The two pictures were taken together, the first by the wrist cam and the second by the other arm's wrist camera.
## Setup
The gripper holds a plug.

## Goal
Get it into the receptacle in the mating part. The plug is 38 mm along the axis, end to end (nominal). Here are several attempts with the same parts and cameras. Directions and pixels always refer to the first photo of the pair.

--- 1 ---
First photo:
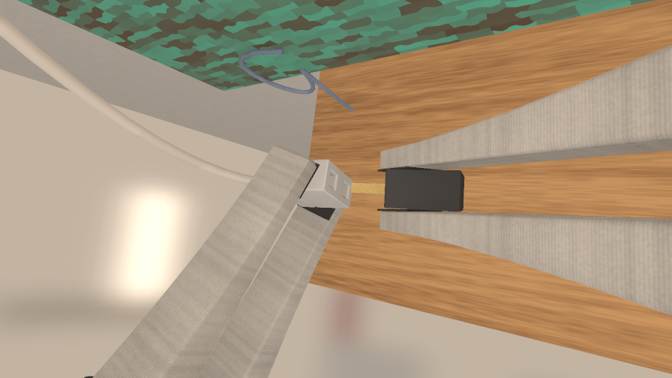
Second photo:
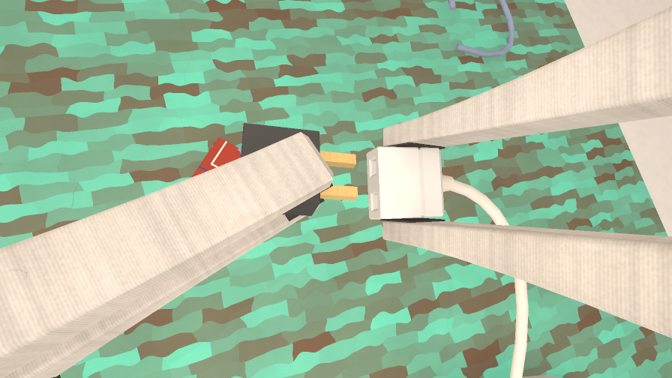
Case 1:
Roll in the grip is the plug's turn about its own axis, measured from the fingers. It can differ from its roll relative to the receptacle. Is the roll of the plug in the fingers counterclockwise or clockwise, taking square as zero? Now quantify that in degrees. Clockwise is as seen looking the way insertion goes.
Counterclockwise, 0.1°

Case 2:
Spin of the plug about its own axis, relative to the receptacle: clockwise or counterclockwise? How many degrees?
Counterclockwise, 16.0°

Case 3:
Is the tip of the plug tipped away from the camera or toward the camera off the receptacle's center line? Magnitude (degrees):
Toward, 4.5°
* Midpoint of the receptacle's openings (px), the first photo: (339, 185)

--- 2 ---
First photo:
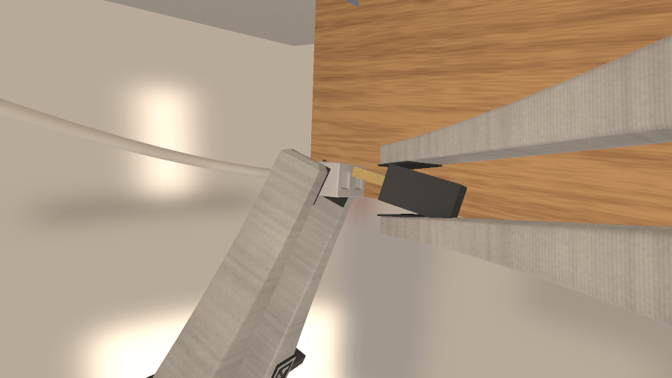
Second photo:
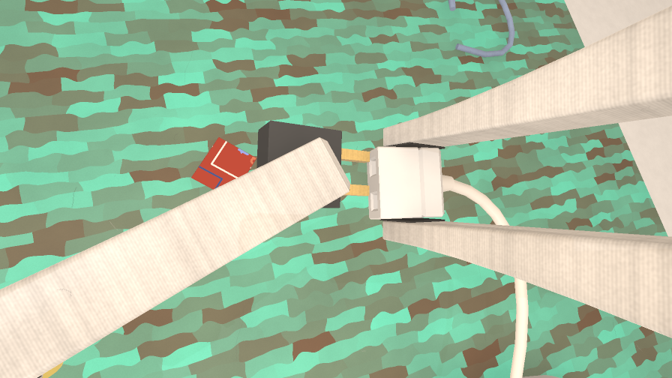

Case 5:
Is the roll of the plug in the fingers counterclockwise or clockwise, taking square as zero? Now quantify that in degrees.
Counterclockwise, 0.7°

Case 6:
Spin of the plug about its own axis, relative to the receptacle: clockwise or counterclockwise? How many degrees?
Clockwise, 1.7°

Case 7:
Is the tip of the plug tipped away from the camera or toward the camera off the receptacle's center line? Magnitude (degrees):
Toward, 2.7°
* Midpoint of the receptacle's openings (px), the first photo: (352, 181)

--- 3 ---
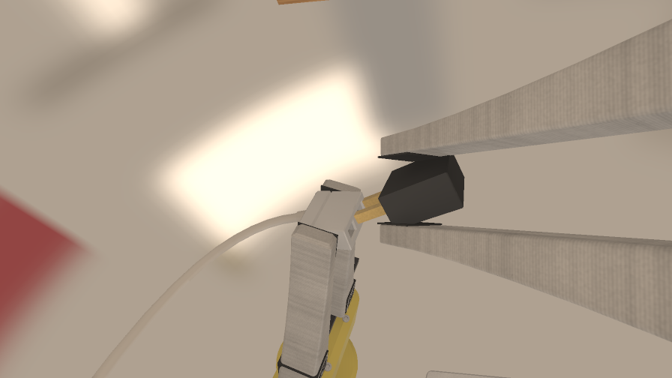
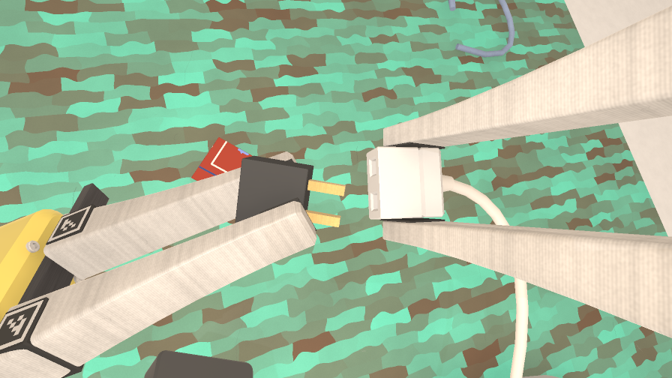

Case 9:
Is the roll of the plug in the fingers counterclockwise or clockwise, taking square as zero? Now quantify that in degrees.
Counterclockwise, 28.2°

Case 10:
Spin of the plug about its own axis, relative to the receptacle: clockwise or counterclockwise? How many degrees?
Clockwise, 16.2°

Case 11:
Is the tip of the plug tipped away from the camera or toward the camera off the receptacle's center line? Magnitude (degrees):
Away, 4.3°
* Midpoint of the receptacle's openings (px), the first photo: (357, 220)

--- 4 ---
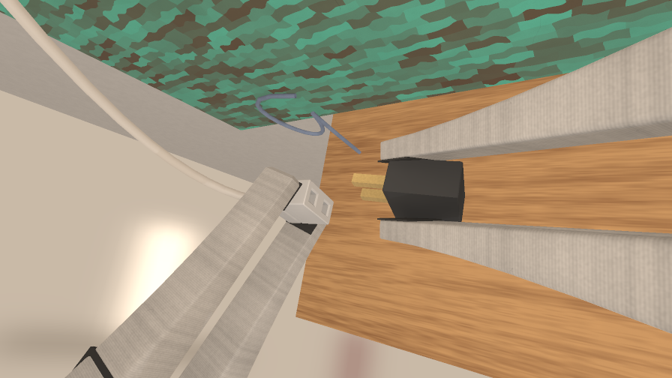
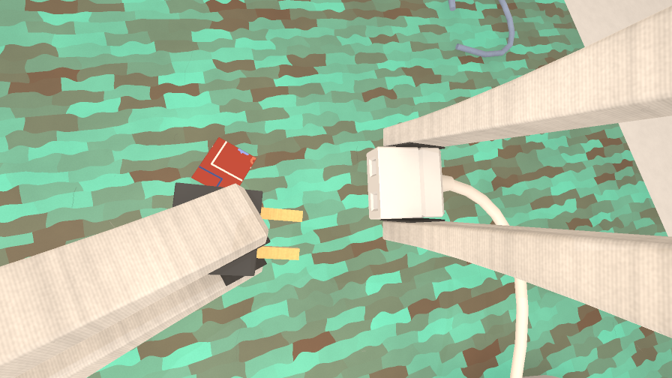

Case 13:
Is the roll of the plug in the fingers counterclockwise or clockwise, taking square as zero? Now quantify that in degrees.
Clockwise, 24.7°

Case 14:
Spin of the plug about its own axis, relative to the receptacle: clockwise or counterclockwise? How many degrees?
Clockwise, 1.5°

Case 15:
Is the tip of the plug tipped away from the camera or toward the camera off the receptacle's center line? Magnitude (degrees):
Toward, 4.6°
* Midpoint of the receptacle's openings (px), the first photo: (320, 202)

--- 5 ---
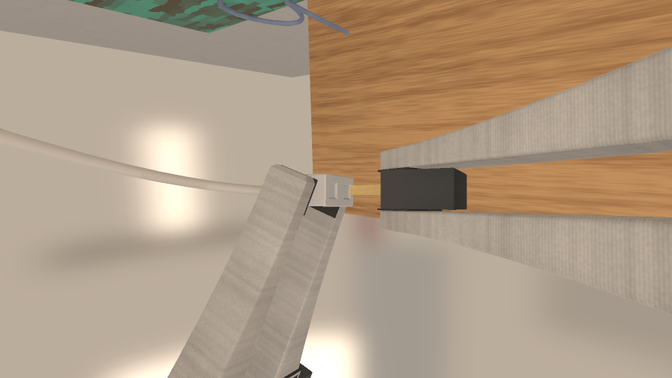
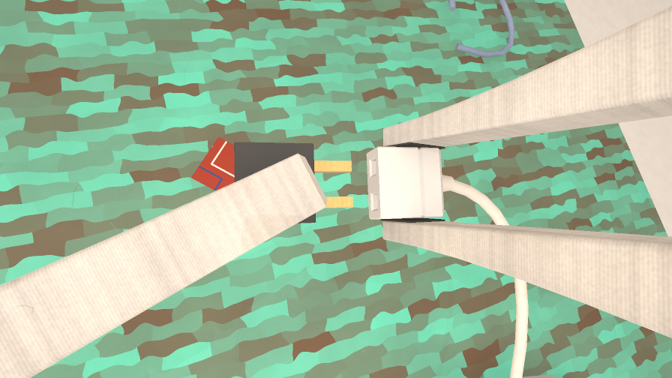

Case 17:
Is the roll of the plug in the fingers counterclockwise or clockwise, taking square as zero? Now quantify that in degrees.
0.0°

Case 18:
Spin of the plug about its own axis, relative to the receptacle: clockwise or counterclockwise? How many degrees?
0.0°

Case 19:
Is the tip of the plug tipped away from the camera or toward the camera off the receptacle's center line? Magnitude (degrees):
0.0°
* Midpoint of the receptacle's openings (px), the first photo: (340, 191)

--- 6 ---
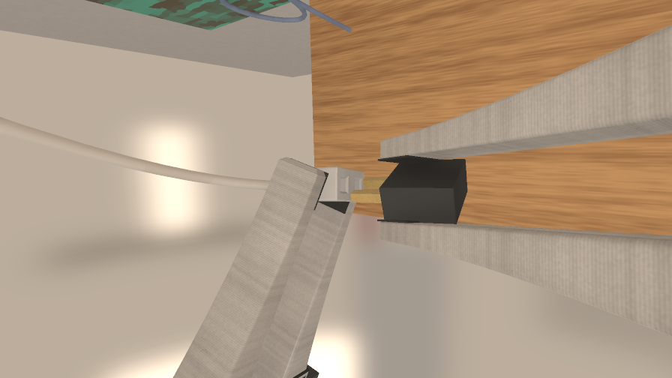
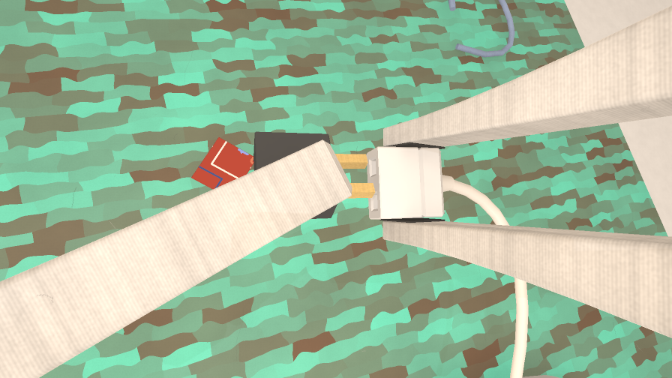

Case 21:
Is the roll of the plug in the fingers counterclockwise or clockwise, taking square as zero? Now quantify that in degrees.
Counterclockwise, 27.5°

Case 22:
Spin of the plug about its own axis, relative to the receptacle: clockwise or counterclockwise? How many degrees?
Counterclockwise, 27.5°

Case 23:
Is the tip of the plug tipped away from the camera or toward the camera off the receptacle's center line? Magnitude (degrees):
0.0°
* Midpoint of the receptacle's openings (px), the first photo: (351, 185)
